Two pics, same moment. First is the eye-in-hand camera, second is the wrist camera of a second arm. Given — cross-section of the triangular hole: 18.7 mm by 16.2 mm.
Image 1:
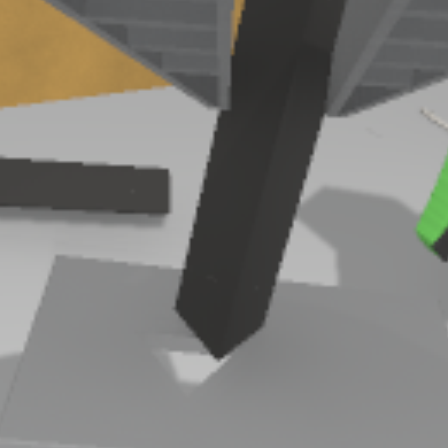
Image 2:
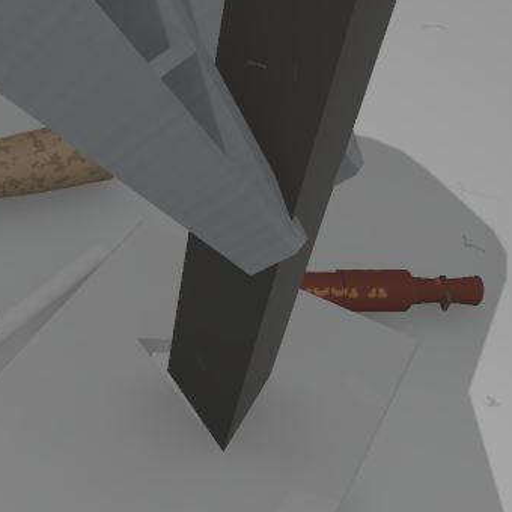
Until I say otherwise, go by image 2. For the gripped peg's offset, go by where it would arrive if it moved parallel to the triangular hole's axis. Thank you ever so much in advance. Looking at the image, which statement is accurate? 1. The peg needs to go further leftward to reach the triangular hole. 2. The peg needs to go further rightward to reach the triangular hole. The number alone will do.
1
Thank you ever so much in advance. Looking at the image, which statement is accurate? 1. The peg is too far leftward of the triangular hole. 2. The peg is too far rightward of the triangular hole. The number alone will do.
2
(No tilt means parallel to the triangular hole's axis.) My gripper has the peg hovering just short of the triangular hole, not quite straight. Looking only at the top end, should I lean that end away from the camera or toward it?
Away from the camera.
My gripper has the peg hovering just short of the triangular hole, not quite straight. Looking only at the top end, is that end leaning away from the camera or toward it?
Toward the camera.
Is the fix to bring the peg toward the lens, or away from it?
Away from the lens, 6.0 mm.
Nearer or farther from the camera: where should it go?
farther
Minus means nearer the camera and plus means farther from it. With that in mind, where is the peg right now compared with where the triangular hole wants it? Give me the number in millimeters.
-6.0 mm
